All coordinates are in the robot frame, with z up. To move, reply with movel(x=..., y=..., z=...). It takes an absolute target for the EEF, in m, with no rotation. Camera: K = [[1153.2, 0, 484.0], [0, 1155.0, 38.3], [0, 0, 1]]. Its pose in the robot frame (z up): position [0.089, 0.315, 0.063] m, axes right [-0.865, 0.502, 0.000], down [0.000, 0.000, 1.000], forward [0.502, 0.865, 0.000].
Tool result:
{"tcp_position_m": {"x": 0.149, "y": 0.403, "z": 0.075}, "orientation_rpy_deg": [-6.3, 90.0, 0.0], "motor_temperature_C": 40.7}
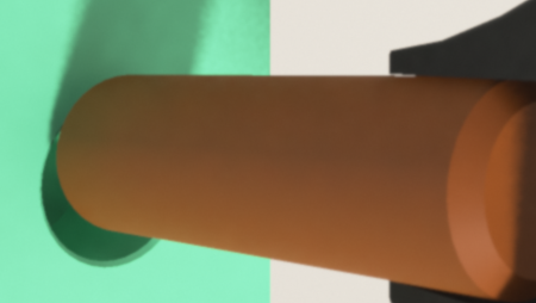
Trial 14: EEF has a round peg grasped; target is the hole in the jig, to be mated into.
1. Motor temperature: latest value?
40.7 C
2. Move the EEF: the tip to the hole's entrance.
movel(x=0.151, y=0.404, z=0.079)
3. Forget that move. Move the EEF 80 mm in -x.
movel(x=0.069, y=0.403, z=0.075)
